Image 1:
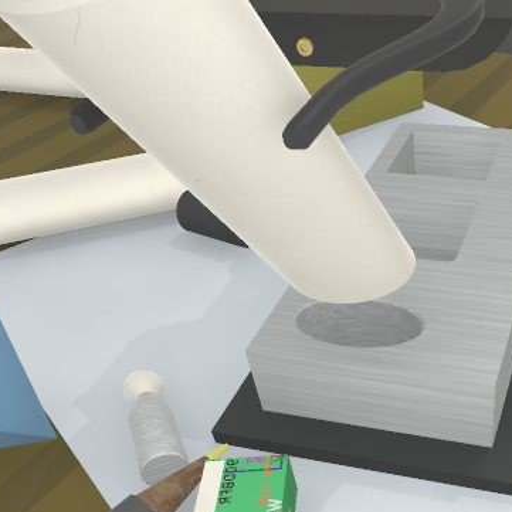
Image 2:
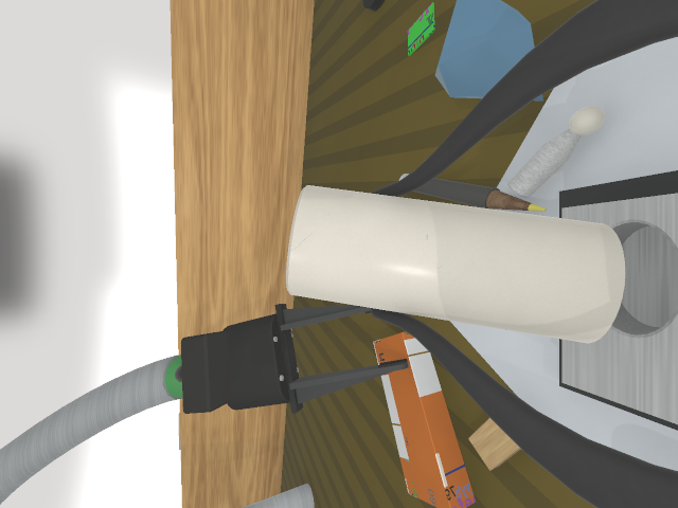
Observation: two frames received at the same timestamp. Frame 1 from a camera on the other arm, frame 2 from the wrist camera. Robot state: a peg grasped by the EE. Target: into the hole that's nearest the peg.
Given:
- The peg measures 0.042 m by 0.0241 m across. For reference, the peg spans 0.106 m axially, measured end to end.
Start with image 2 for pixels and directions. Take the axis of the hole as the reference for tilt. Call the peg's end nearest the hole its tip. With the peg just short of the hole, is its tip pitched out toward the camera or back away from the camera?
Out toward the camera
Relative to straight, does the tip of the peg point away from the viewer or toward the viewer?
toward
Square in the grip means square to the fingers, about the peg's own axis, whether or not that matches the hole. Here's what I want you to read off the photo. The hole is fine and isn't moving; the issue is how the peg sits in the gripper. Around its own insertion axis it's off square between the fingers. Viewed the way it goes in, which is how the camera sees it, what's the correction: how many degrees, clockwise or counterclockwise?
2 degrees clockwise
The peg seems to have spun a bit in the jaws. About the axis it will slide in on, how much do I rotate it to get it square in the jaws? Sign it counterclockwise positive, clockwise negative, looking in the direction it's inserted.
-2°
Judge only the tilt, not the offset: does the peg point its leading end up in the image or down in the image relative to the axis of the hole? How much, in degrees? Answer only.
Down, 15 deg
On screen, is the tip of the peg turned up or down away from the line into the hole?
down
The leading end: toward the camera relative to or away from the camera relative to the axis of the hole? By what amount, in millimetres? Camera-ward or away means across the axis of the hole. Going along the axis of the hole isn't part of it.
Away, 2.8 mm
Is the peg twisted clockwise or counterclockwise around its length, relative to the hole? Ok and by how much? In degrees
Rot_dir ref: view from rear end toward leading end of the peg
0 deg
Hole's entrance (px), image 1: (358, 320)
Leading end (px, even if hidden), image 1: (350, 267)
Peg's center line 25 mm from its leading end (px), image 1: (311, 222)
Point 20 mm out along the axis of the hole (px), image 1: (350, 266)
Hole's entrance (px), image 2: (630, 278)
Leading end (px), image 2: (594, 283)
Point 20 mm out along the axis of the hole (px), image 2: (605, 280)
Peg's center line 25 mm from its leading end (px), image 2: (519, 272)
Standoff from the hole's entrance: 21.4 mm
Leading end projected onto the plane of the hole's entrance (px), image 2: (620, 280)
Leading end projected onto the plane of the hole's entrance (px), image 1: (358, 325)
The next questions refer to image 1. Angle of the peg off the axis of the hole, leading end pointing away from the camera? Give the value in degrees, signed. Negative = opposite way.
25
